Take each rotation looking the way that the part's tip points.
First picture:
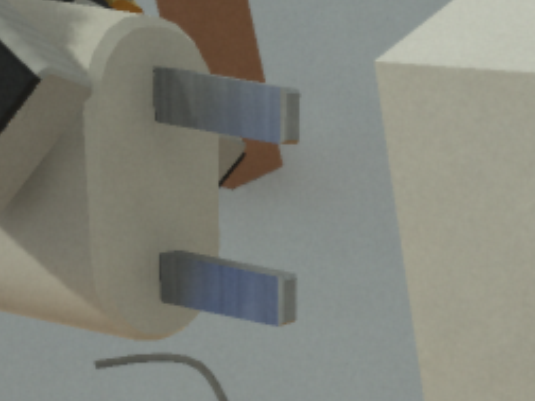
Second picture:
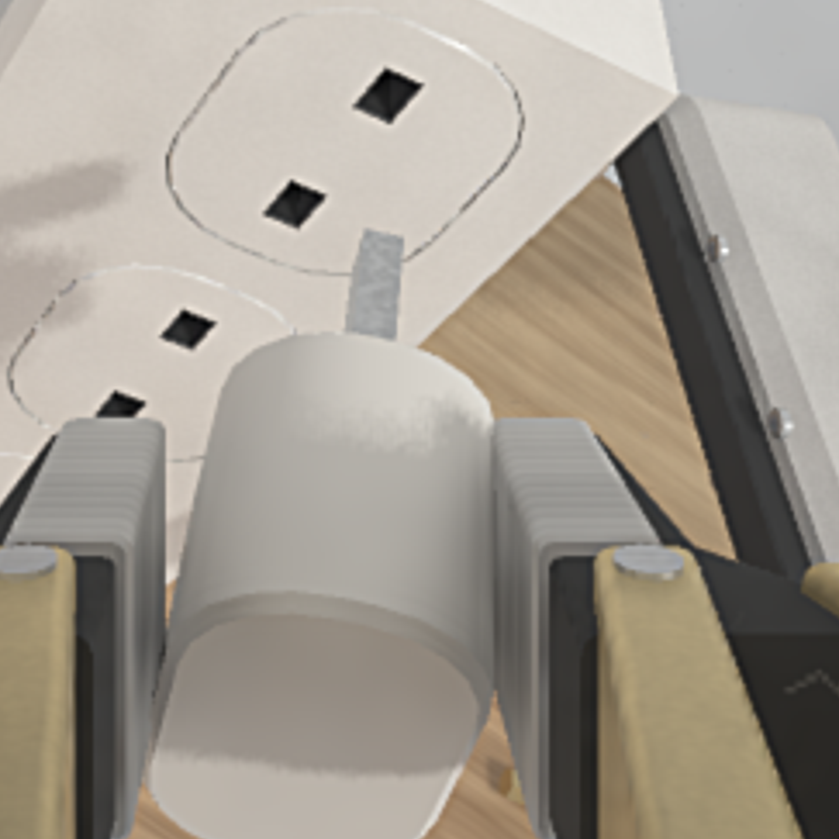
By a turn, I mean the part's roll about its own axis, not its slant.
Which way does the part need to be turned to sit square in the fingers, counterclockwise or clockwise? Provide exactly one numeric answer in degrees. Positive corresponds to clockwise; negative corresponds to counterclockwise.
-11
